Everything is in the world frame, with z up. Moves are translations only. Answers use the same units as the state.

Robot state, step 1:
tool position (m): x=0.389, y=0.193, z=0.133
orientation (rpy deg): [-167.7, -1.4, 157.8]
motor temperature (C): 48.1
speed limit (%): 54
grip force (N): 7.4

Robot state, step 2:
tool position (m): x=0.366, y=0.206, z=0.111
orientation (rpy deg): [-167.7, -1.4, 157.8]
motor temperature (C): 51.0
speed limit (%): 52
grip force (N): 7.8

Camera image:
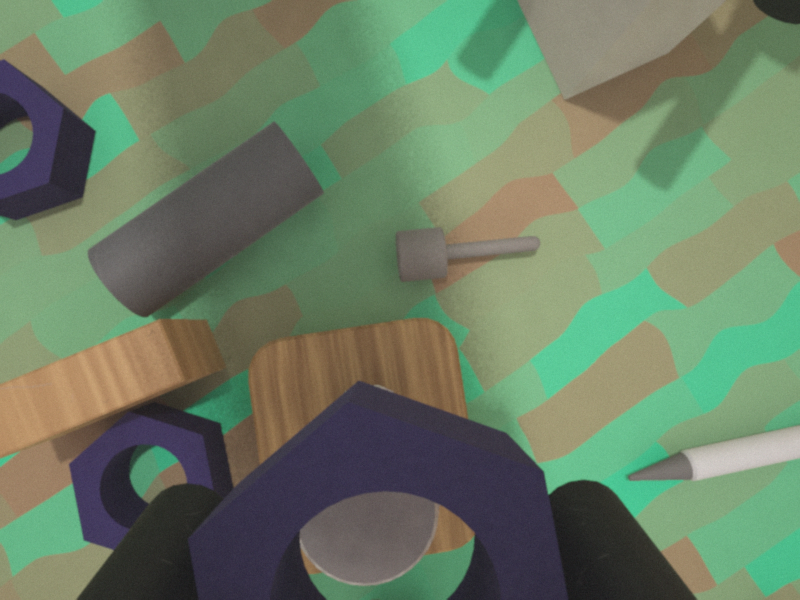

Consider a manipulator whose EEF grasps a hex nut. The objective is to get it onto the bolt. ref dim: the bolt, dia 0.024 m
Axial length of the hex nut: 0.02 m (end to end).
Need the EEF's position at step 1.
x=0.389, y=0.193, z=0.133
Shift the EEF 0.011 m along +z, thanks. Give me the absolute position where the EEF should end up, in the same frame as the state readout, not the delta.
x=0.366, y=0.206, z=0.122
